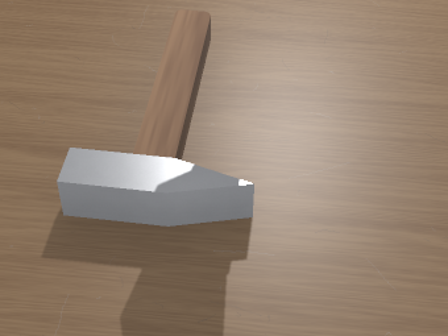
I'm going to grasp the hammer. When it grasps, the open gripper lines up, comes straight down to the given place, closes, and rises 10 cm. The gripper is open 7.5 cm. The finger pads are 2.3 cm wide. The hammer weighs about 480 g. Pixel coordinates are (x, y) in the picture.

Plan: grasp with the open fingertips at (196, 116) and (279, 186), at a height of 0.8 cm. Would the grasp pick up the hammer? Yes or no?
No
